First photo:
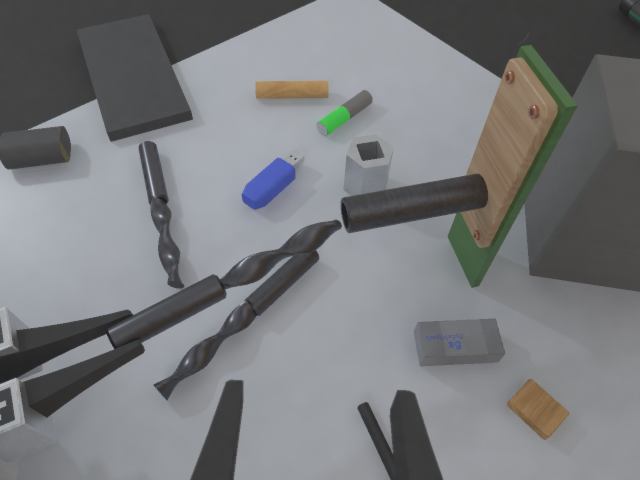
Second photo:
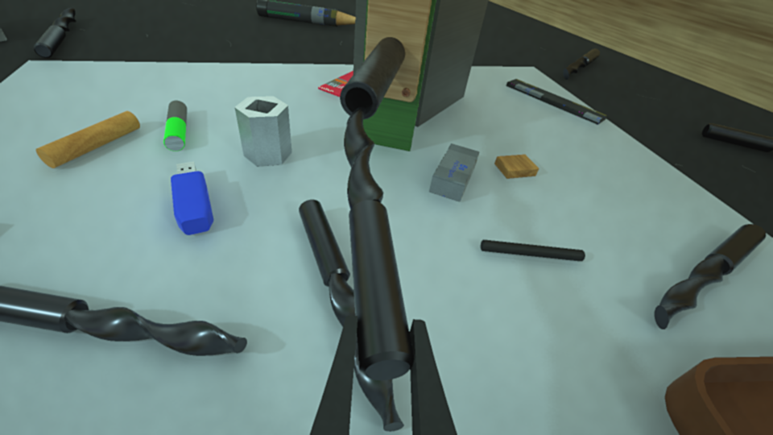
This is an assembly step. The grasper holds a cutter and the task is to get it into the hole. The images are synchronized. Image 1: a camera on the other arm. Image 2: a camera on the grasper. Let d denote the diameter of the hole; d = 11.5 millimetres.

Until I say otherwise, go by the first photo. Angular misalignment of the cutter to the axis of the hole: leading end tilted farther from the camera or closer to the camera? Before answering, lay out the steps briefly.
If it were straight, the cutter would be seen about 79° from end-on
It's seen about 69° from end-on
Its back end leans 79 - 69 = 10° closer to the camera, so its leading end points farther from the camera
Final answer: farther
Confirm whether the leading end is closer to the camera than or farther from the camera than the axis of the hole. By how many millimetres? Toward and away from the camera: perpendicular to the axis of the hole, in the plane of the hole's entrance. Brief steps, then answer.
The first photo: leading end at [336, 224], hole at [345, 215]
The second photo: leading end at [356, 117], hole at [358, 101]
Let g be the gap along the axis, d the offset away from the first photo's camera, and s the offset downward in the first photo
s ≈ 3.2 mm
In the first photo it looks 4.3 mm out along the axis: 0.98 g + 0.21 d = 4.3
In the second photo it looks 5.8 mm out along the axis: 0.47 g + 0.87 d + 0.12 s = 5.8
Solving: g = 3.5 mm, d = 4.4 mm
Final answer: 4.4 mm farther
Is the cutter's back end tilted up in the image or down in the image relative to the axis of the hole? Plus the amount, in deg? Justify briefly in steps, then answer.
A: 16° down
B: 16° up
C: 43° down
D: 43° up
Leading end at [336, 224]
50 mm back along its center line: [235, 277]
If it were straight, that would be at [223, 246]
The difference has a component of 32.6 px down in the image
At about 2.4 px/mm, that's 32.6 / 2.4 = 13.6 mm
Its back end leans asin(13.6 / 50) = 16° that way, so its leading end points up in the image
Final answer: A
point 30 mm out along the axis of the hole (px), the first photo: [276, 228]
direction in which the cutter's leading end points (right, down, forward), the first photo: [0.84, -0.44, 0.32]
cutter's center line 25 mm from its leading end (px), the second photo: [360, 152]
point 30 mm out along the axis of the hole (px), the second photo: [334, 137]
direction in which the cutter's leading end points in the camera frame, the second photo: [-0.12, -0.68, 0.73]
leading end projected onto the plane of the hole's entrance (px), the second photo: [358, 114]
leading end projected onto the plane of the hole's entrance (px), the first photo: [344, 223]
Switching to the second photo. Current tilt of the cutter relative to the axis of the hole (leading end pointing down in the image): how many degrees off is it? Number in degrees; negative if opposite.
-2
